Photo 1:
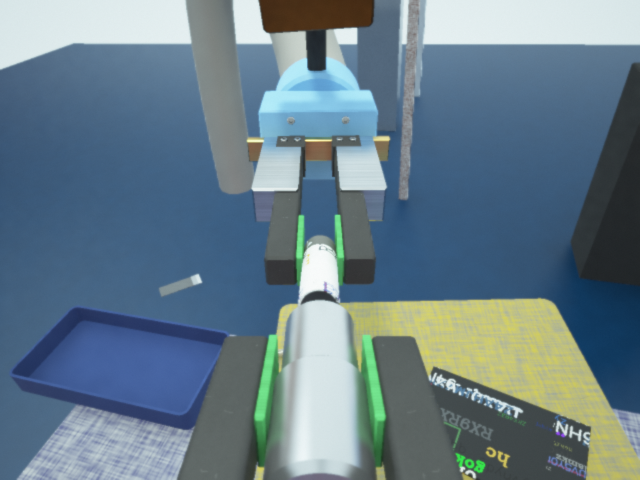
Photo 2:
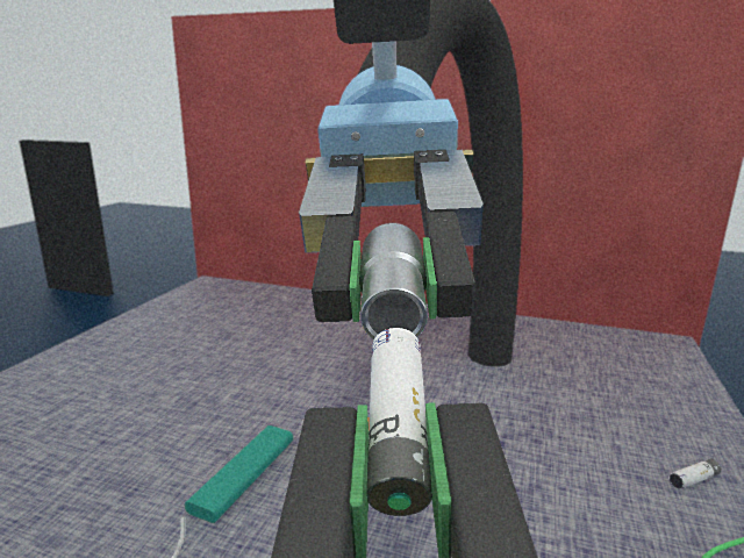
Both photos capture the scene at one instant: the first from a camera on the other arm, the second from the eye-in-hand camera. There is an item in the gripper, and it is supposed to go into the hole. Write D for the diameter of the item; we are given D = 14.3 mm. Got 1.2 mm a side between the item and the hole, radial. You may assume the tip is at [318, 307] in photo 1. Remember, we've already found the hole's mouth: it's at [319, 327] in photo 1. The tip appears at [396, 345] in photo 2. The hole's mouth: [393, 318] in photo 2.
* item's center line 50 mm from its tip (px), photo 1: [320, 249]
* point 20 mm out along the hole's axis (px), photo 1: [319, 290]
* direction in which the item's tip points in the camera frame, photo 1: [-0.01, 0.37, -0.93]
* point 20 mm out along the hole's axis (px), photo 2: [394, 354]
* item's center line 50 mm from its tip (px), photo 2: [399, 498]
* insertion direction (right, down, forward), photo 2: [0.02, -0.44, 0.90]
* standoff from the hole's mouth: 12.7 mm
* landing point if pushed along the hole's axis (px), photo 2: [395, 323]
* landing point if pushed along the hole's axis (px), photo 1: [318, 332]
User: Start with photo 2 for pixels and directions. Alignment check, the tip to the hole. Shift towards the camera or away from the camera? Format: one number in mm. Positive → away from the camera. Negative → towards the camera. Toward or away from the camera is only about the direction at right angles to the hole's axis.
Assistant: -2.0
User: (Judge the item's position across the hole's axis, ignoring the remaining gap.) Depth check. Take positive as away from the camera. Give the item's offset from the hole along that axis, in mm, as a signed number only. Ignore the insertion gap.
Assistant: +2.0
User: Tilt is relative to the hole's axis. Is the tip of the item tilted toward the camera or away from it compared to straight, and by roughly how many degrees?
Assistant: Toward the camera, 7°
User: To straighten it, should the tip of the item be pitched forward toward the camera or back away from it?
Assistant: The tip should be pitched back away from the camera.
